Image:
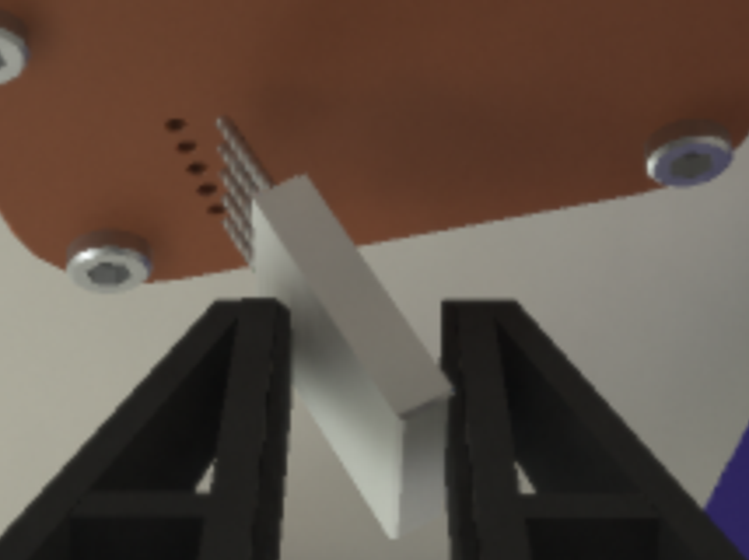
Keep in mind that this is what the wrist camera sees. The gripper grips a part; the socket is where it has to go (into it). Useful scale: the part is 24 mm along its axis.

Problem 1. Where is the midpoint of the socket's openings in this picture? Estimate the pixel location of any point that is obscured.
(198,169)
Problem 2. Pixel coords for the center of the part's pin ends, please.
(226,171)
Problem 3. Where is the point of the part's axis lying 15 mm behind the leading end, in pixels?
(343,349)
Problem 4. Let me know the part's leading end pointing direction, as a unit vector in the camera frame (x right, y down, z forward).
[-0.50, -0.66, 0.56]
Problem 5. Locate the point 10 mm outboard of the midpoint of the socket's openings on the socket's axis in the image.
(204,303)
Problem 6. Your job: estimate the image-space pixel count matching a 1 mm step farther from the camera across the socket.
8.8
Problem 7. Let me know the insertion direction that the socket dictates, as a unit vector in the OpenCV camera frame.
[-0.10, -0.79, 0.61]
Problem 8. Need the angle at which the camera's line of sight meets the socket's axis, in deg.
55.5
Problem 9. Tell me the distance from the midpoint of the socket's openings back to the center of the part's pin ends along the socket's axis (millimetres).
2.4
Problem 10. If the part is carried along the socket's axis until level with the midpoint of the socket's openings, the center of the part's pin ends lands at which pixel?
(224,140)
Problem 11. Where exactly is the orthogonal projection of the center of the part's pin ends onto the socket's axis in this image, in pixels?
(199,200)
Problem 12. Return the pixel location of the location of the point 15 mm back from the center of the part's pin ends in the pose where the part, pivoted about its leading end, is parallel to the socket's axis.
(237,384)
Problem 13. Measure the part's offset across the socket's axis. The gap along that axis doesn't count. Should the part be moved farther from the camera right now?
Yes
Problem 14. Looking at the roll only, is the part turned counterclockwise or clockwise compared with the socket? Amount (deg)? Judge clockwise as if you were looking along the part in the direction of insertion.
13.6° clockwise
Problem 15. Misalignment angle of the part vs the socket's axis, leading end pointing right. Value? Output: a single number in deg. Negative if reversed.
-24.6
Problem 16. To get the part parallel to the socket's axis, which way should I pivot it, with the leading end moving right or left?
right
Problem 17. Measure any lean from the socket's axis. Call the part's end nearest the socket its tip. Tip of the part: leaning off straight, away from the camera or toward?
Away
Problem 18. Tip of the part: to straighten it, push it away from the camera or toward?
Toward
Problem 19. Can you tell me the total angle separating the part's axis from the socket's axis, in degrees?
24.9
